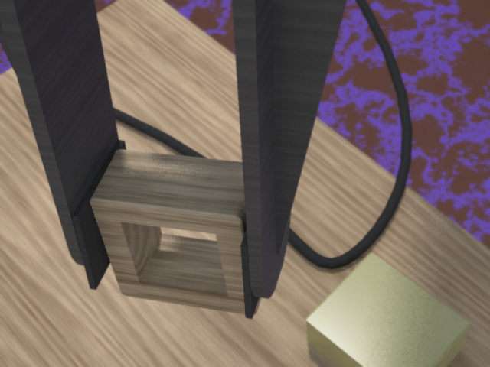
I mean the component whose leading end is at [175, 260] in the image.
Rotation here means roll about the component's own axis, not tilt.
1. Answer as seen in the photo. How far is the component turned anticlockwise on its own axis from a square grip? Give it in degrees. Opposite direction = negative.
3

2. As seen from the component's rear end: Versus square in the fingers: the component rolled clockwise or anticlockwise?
Clockwise

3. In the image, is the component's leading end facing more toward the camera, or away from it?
Toward

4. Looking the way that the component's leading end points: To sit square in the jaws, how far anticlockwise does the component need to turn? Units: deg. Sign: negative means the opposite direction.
3

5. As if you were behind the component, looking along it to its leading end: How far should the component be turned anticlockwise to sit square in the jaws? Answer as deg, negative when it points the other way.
3
